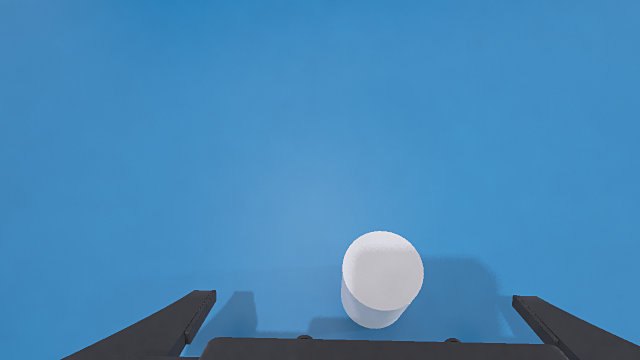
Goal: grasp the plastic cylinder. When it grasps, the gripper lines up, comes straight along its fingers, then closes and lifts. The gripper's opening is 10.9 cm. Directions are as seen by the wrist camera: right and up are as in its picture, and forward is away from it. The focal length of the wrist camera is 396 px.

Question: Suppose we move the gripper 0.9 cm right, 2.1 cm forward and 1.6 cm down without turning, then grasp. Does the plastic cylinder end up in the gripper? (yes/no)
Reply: no
